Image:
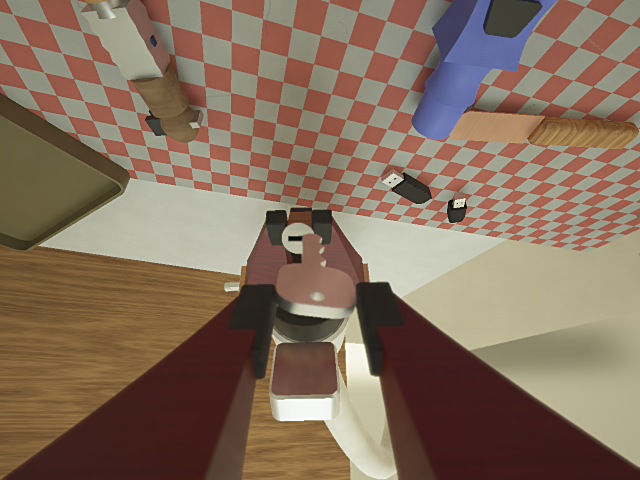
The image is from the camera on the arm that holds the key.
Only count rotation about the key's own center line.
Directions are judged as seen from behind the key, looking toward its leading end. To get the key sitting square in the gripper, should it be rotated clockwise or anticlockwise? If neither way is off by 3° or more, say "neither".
Anticlockwise

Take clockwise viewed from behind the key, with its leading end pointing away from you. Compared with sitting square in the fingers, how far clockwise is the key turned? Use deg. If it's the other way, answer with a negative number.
10
